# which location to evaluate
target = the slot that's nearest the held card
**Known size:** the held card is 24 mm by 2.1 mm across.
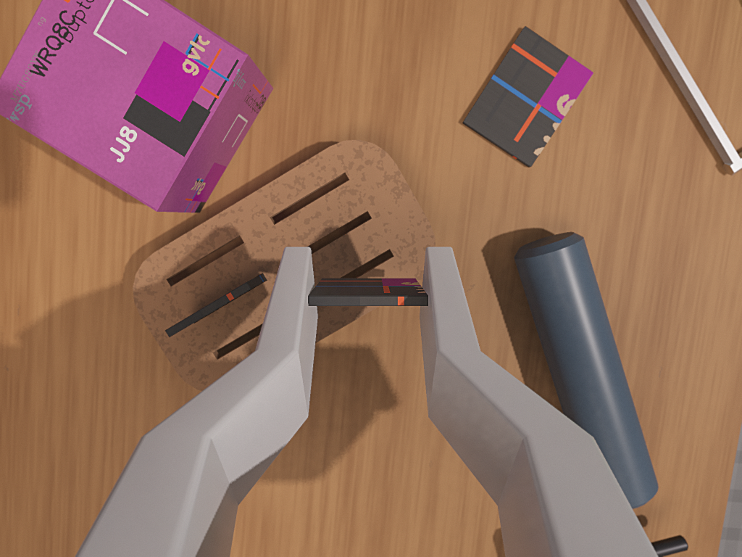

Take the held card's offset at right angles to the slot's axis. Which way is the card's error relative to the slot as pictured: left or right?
Right
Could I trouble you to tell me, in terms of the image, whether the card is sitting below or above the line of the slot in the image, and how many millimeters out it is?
Below, 0.7 mm
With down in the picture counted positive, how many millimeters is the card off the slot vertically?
0.7 mm
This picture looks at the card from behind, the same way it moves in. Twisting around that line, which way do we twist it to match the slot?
Counterclockwise.
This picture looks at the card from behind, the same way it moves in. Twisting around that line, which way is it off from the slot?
Clockwise.
